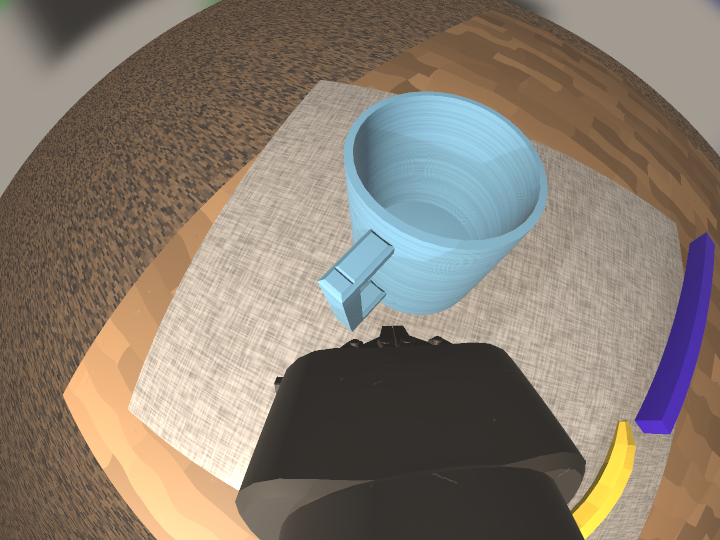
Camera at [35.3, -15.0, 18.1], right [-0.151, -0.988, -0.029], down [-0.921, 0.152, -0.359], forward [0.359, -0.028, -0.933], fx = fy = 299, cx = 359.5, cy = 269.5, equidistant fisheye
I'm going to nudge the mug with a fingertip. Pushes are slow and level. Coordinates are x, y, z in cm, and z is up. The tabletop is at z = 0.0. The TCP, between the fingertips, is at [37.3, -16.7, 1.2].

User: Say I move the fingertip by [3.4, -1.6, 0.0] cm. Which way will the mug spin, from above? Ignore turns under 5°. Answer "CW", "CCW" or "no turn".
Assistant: no turn

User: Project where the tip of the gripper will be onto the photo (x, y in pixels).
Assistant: [408, 279]

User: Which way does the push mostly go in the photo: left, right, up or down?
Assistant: up
